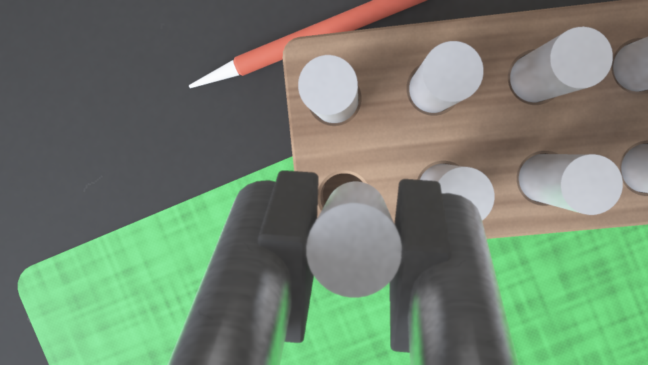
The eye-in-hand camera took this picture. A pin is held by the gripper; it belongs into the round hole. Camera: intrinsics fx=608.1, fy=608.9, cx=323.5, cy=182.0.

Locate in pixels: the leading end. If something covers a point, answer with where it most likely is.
(355, 212)

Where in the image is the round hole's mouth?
(344, 197)

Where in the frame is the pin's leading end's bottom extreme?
(355, 242)

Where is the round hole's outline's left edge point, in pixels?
(320, 197)

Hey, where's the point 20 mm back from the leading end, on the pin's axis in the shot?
(355, 224)

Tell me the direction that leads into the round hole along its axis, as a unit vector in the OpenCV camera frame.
[0.06, -0.05, 1.00]

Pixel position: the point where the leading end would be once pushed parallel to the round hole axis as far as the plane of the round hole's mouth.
(356, 198)

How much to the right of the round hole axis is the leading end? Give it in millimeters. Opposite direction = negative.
3.5

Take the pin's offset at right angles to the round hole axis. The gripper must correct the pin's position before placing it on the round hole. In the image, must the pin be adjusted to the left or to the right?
To the left

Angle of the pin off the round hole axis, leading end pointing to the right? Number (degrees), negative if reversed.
0
